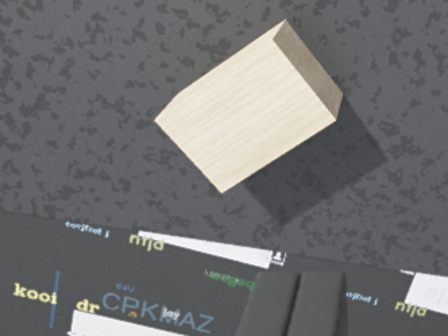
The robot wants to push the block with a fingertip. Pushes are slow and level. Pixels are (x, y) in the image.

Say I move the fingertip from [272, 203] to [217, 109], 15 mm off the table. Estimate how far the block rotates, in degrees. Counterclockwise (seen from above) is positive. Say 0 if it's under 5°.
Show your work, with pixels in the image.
In the image, it goes mostly up.
The center of mass is at [253, 106].
The push's line passes left of the center of mass.
Pushing up, left of the center of mass, turns it clockwise.
Answer: -50
